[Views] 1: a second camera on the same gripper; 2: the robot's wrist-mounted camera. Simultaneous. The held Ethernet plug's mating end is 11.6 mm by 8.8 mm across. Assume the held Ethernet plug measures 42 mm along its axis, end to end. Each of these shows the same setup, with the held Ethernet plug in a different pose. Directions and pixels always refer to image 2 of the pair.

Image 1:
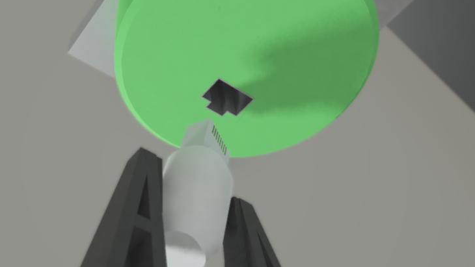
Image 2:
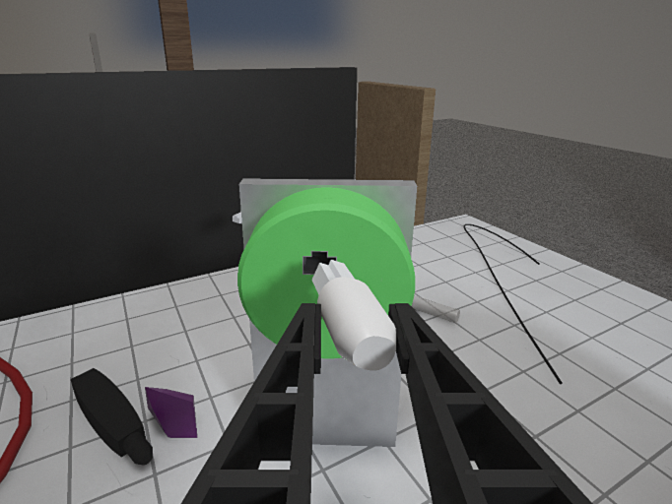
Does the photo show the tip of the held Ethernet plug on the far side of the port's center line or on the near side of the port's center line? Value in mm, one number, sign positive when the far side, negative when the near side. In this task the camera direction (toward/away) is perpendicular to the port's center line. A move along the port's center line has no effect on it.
-4.9

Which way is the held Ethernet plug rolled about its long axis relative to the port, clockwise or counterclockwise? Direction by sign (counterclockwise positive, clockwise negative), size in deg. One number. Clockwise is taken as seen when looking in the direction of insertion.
-24
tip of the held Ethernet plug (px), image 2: (330, 275)
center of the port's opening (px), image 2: (319, 265)
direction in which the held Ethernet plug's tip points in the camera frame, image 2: [-0.25, -0.35, 0.90]

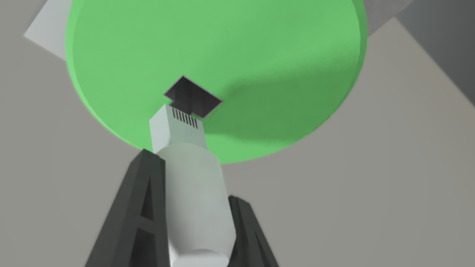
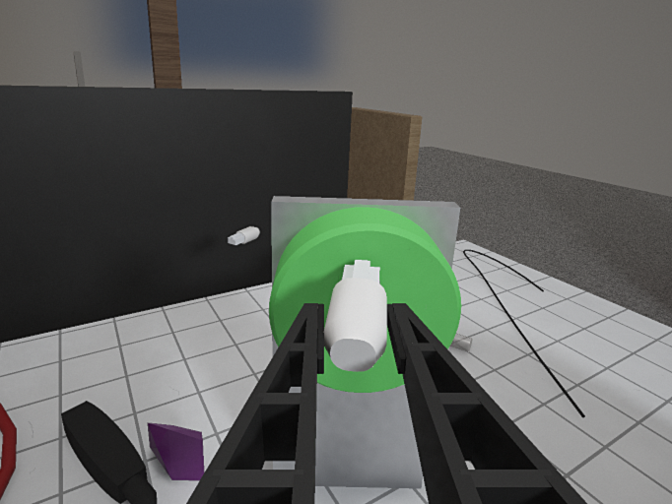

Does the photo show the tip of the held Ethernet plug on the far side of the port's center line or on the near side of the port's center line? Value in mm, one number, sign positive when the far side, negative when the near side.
-7.1

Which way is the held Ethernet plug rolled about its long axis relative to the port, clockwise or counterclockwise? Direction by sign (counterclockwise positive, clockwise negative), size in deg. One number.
1
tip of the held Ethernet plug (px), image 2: (361, 274)
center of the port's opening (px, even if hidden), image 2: (360, 290)
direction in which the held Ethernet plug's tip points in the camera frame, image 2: [0.13, -0.36, 0.92]

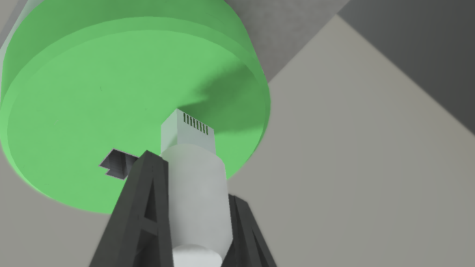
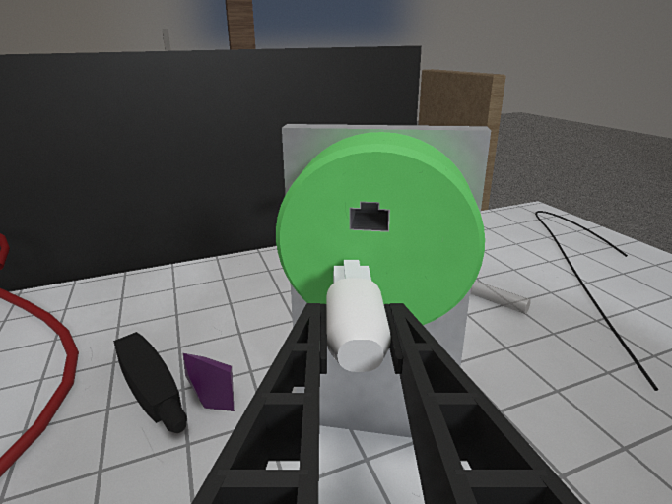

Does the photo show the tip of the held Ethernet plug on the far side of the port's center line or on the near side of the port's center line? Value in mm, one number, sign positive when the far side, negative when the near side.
20.5

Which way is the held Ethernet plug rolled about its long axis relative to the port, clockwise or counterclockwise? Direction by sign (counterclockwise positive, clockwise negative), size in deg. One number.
-1
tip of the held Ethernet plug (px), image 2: (350, 274)
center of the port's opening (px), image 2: (369, 219)
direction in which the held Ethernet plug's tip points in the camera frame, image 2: [0.00, -0.37, 0.93]

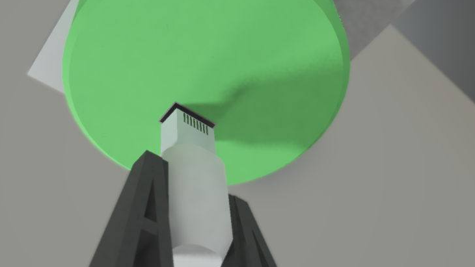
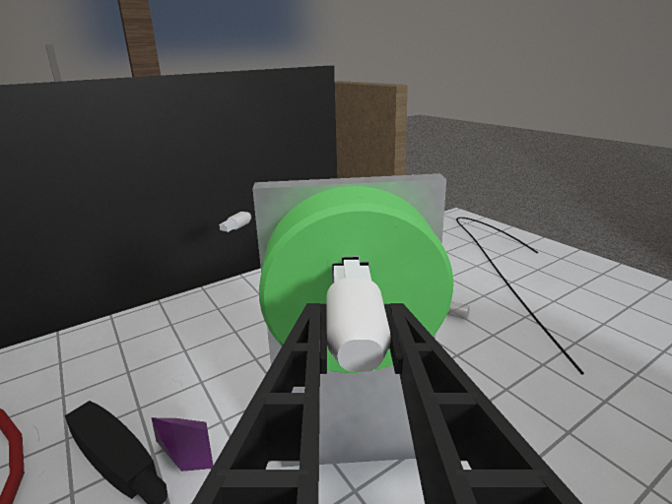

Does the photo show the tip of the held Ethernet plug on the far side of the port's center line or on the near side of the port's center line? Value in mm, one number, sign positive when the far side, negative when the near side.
-0.1

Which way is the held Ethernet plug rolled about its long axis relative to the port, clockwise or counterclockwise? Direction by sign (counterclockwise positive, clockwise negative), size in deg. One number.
-2
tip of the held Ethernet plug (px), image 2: (350, 274)
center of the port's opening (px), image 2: (350, 272)
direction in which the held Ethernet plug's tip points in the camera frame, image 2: [0.00, -0.37, 0.93]

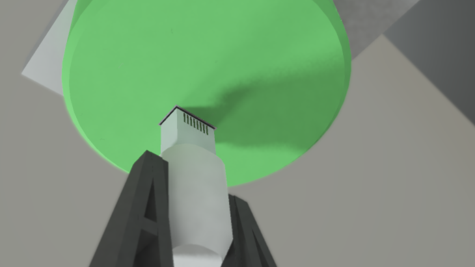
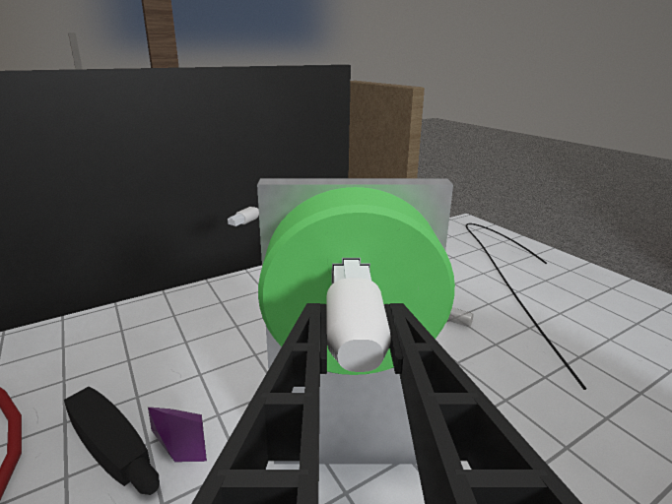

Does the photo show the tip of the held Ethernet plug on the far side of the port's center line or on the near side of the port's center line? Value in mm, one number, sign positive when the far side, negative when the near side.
0.0

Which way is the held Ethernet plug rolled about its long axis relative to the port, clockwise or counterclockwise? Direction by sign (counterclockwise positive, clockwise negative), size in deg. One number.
0
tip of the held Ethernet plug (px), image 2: (350, 274)
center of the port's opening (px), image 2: (350, 273)
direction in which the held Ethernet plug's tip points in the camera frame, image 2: [0.00, -0.37, 0.93]

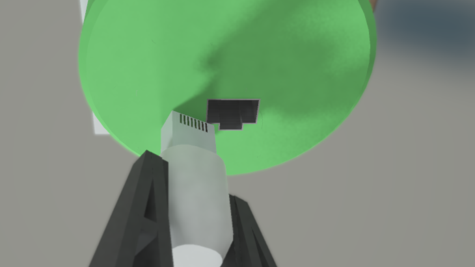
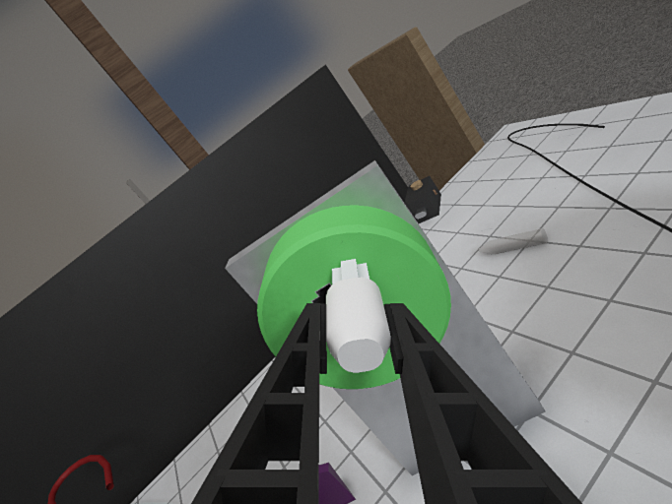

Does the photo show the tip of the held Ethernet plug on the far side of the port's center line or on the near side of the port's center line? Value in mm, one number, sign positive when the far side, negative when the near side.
-9.7

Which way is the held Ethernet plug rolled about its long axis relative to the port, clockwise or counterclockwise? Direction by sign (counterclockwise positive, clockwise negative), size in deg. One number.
-24
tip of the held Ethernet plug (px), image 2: (350, 274)
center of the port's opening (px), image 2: (332, 299)
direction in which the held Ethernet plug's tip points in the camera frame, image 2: [0.00, -0.37, 0.93]
